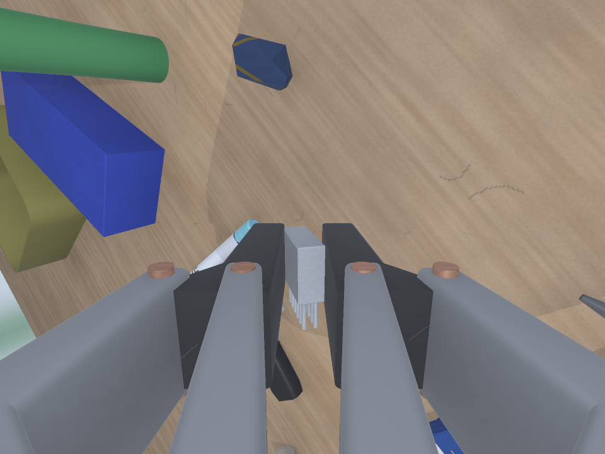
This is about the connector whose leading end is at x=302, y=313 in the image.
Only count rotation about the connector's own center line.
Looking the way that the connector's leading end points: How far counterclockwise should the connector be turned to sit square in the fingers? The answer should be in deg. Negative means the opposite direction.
-14
